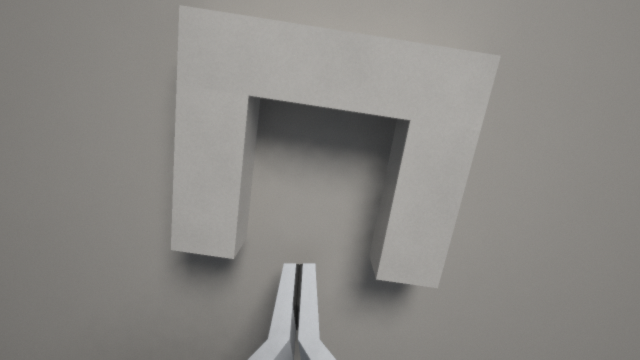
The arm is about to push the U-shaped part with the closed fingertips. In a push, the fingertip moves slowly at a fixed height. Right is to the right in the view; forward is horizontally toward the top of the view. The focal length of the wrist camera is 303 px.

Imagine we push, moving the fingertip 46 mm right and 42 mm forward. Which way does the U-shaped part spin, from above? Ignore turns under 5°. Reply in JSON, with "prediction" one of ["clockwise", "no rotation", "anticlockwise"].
{"prediction": "anticlockwise"}

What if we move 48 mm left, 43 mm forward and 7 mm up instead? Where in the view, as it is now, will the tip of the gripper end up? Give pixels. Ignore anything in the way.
(155, 174)

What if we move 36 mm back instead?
(302, 354)

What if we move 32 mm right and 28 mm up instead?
(398, 328)

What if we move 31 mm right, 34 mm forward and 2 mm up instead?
(385, 195)

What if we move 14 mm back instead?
(301, 308)
